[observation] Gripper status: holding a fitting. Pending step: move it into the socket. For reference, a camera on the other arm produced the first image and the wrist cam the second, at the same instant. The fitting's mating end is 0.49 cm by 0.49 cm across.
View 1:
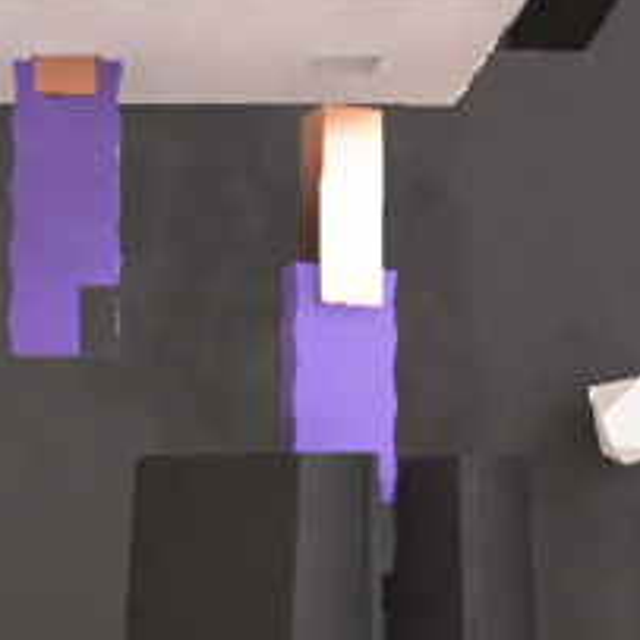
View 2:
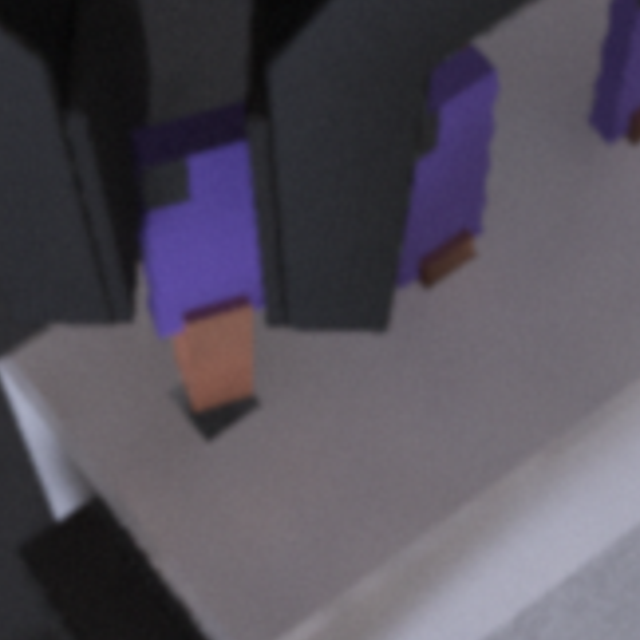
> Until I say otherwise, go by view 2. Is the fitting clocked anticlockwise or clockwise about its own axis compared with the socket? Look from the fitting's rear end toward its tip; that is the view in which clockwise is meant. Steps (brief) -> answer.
Across its tip, its midline runs from (184, 385) to (243, 368)
Matched to the socket, that would run from (188, 393) to (239, 360)
So it's rolled about 18° clockwise
Answer: Clockwise

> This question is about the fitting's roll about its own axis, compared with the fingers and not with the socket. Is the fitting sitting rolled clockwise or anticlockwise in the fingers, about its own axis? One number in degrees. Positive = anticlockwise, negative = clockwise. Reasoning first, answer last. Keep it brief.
Across its tip, its midline runs from (184, 385) to (243, 368)
Square in the fingers, that would run from (183, 375) to (245, 378)
So it's rolled about 21° anticlockwise
Answer: 21

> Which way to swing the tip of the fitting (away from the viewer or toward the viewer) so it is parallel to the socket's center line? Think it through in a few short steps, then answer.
If it were straight, the fitting would be seen about 26° from end-on
It's seen about 24° from end-on
Its rear end leans 26 - 24 = 2° toward the viewer, so its tip points away from the viewer
Answer: Toward

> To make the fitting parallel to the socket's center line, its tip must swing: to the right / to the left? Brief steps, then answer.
Tip at (214, 376)
30 mm back along its center line: (203, 187)
If it were straight, that would be at (181, 176)
The difference has a component of 19.7 px to the right
At about 15.35 px/mm, that's 19.7 / 15.35 = 1.3 mm
Its rear end leans asin(1.3 / 30) = 2° that way, so its tip points to the left
Answer: Right
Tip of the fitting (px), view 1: (340, 114)
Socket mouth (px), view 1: (341, 65)
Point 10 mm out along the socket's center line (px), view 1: (343, 185)
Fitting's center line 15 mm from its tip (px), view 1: (339, 295)
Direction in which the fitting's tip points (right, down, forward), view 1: [0.02, -0.98, 0.17]
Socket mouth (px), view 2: (214, 398)
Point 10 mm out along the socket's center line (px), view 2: (205, 343)
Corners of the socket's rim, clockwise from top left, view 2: (166, 392), (222, 354), (263, 404), (207, 443)
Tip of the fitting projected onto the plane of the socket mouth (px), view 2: (217, 399)
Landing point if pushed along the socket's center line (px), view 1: (340, 64)
